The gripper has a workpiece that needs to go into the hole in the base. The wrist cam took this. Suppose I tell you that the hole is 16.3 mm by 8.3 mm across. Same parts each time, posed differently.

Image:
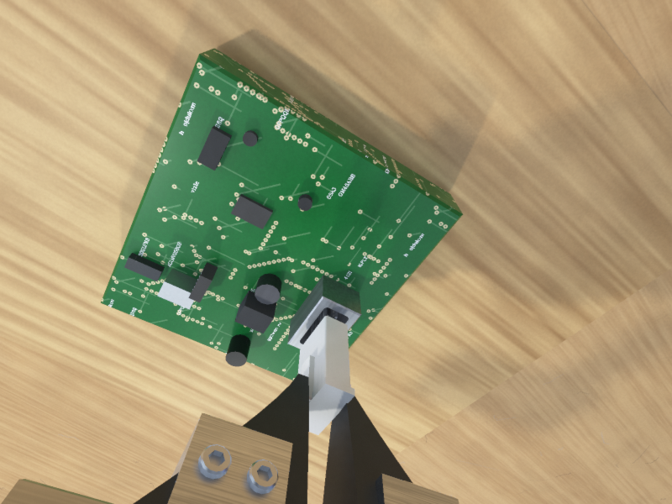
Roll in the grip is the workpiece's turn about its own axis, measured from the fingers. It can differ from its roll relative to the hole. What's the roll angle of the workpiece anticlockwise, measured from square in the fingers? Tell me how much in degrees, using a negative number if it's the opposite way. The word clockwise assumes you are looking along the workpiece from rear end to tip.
-5

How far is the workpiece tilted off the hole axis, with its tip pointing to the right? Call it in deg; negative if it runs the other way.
0

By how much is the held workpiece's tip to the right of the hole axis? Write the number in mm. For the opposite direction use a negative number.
0.0

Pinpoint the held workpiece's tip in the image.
(323, 337)

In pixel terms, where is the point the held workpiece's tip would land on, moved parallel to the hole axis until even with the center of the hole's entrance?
(323, 330)

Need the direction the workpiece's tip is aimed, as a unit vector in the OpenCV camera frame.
[-0.01, -0.51, 0.86]

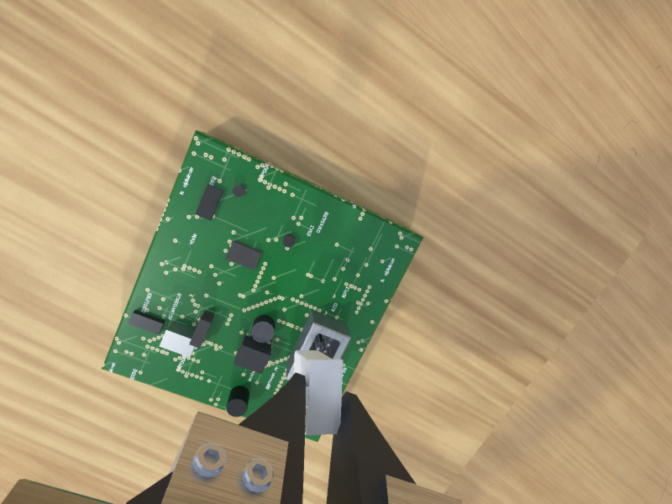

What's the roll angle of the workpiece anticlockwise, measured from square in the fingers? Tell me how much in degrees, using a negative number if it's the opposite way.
19

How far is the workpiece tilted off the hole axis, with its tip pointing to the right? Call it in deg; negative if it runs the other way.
-10

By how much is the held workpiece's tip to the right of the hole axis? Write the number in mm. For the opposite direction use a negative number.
-4.4

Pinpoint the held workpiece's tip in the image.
(305, 376)

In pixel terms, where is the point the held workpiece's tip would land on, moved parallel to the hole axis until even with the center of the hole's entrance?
(305, 362)

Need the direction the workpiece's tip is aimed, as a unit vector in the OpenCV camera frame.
[-0.25, 0.11, 0.96]

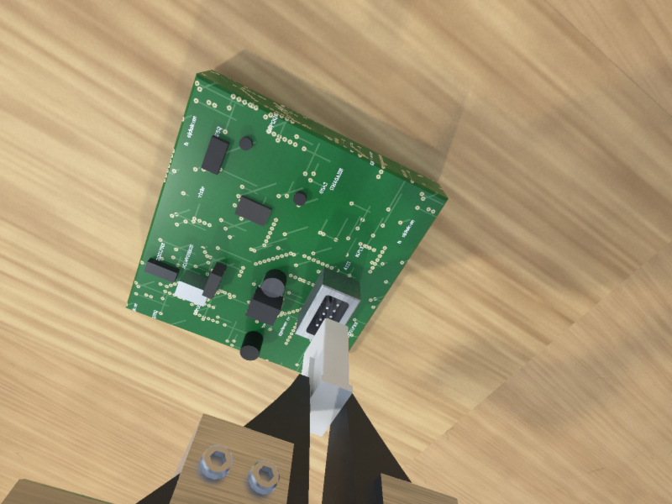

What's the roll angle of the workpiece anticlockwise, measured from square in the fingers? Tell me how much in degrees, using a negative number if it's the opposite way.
0

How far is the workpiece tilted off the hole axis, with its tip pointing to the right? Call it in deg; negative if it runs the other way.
0

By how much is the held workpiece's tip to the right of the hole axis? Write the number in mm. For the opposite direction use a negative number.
0.0

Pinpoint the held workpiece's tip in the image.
(325, 340)

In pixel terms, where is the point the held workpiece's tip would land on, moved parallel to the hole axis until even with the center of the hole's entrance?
(327, 318)

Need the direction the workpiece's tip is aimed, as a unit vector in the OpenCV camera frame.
[0.02, -0.46, 0.89]

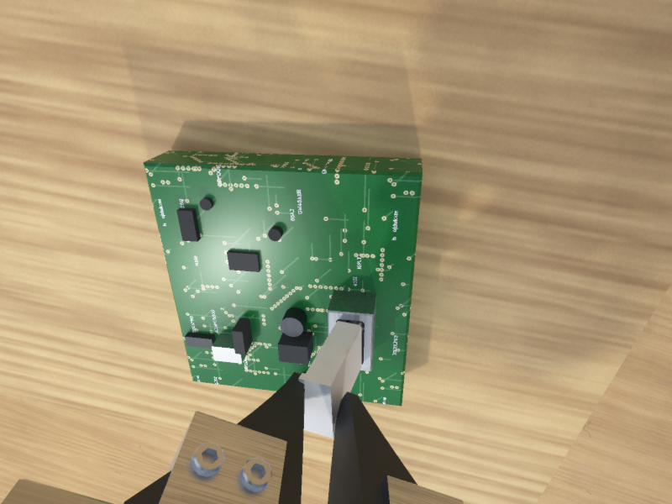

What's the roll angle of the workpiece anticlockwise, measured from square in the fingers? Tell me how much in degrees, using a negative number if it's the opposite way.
29

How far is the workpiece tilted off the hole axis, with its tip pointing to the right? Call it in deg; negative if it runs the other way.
11

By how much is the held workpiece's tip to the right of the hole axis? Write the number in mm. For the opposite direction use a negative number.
0.0

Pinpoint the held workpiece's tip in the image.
(349, 344)

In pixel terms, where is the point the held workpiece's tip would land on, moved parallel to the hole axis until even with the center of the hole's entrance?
(349, 342)

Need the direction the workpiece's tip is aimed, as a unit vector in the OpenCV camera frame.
[0.34, -0.43, 0.84]

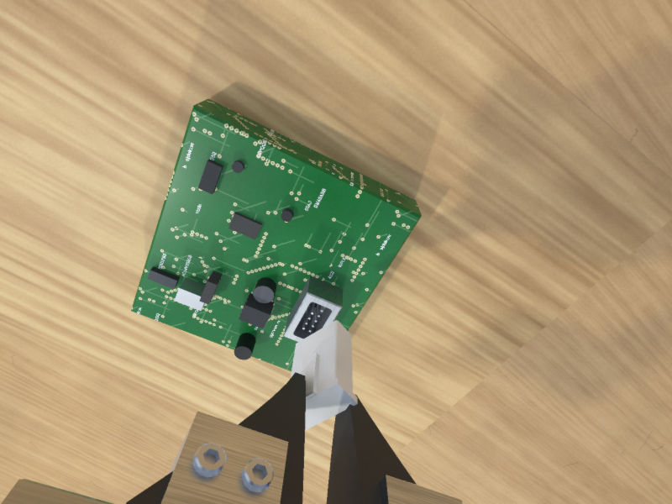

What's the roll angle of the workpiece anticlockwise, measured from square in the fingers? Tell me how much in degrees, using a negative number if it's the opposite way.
-28

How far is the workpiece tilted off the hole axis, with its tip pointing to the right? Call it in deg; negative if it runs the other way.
-1

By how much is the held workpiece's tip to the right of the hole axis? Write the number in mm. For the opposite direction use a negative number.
4.2

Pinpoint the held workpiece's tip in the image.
(323, 339)

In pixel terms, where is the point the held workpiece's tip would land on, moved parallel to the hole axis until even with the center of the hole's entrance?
(326, 298)

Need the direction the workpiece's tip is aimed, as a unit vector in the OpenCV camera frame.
[0.02, -0.46, 0.89]

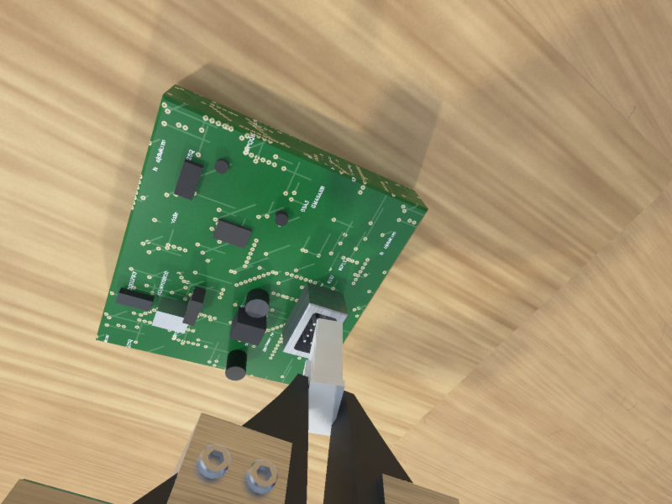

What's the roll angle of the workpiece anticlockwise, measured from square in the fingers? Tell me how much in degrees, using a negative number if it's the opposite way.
15

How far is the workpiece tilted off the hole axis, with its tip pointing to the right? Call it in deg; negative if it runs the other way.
8

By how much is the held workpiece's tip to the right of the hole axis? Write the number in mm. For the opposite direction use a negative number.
2.9

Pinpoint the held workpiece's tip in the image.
(325, 340)

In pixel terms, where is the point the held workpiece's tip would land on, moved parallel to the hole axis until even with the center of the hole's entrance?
(322, 321)

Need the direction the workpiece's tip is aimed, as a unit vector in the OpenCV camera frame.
[0.02, -0.46, 0.89]

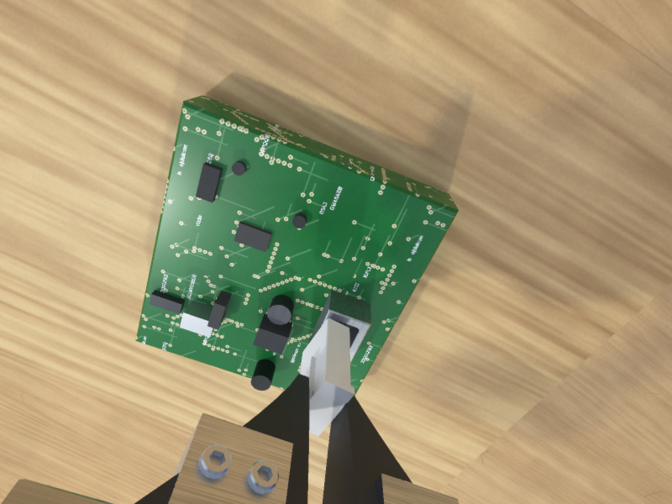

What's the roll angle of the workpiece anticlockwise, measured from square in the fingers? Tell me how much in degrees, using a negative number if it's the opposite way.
-5

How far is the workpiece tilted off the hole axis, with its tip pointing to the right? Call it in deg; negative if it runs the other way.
-2

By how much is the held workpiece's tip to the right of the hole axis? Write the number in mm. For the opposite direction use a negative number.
-3.5

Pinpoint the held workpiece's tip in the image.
(325, 340)

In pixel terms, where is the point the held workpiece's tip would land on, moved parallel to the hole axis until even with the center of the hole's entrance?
(326, 337)

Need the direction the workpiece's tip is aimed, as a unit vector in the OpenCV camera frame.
[0.02, -0.46, 0.89]

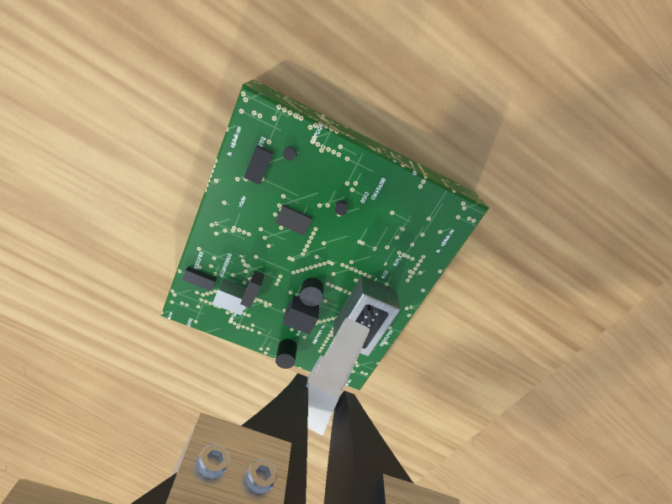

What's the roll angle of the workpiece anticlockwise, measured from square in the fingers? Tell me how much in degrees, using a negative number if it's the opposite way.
12

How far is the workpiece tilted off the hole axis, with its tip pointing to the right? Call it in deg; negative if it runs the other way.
21

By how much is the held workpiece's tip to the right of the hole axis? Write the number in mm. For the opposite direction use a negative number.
-4.6

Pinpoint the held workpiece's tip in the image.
(351, 339)

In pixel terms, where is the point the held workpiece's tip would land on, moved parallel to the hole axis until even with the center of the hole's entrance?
(350, 317)

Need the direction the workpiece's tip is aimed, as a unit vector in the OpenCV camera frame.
[0.37, -0.50, 0.79]
